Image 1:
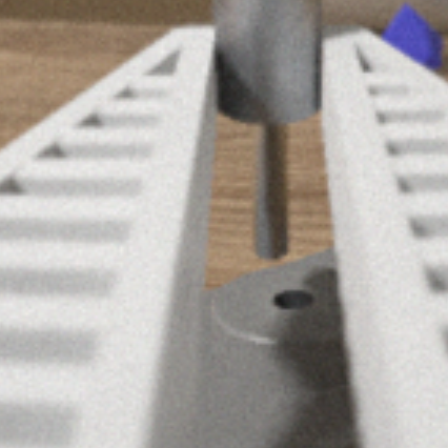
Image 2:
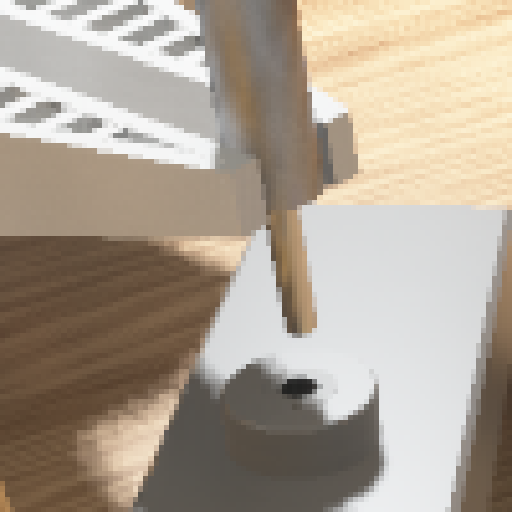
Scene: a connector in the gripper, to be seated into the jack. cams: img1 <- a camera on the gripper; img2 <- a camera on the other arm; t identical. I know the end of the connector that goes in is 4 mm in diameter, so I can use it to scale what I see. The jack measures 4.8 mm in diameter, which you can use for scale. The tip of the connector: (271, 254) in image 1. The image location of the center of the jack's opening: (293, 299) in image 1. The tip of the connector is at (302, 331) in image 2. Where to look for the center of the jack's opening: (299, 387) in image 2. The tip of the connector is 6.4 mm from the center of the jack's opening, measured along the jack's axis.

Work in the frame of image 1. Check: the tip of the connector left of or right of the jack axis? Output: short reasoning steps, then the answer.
Tip at (271, 254), jack at (293, 299)
Gap along the axis ≈ 6.4 mm
Pushed straight in, it lands at (273, 304)
Its miss has a component of 19.5 px left
Scale that way ≈ 8.95 px/mm
Offset = 19.5 / 8.95 = 2.2 mm
Final answer: Left

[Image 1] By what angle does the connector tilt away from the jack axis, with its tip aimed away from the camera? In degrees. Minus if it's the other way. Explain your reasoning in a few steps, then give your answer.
If it were straight, the connector would be seen about 64° from end-on
It's seen about 59° from end-on
Its tail end leans 64 - 59 = 5° towards the camera, so its tip points away from the camera
Final answer: 5

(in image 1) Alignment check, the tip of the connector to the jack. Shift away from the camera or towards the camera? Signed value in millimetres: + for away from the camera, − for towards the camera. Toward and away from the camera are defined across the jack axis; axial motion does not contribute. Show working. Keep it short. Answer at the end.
Image 1: tip at (271, 254), jack at (293, 299)
Image 2: tip at (302, 331), jack at (299, 387)
Let g be the gap along the axis, d the offset away from image 1's camera, and s the offset to the right in image 1
s ≈ -2.2 mm
In image 1 it looks 5.1 mm out along the axis: 0.88 g + 0.48 d = 5.1
In image 2 it looks 6.6 mm out along the axis: 0.86 g - 0.37 d - 0.36 s = 6.6
Solving: g = 6.3 mm, d = -1.0 mm
Final answer: 1.0

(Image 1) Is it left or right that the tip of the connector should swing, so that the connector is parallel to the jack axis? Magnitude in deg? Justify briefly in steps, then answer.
Tip at (271, 254)
20 mm back along its center line: (268, 86)
If it were straight, that would be at (262, 81)
The difference has a component of 6.6 px right
At about 9.71 px/mm, that's 6.6 / 9.71 = 0.7 mm
Its tail end leans asin(0.7 / 20) = 2° that way, so its tip points left
Final answer: Right, 2 degrees
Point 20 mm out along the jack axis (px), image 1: (285, 134)
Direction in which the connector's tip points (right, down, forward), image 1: [0.02, 0.97, 0.25]
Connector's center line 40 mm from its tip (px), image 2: (247, 9)
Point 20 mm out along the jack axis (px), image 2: (286, 237)
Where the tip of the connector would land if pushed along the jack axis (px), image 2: (306, 377)
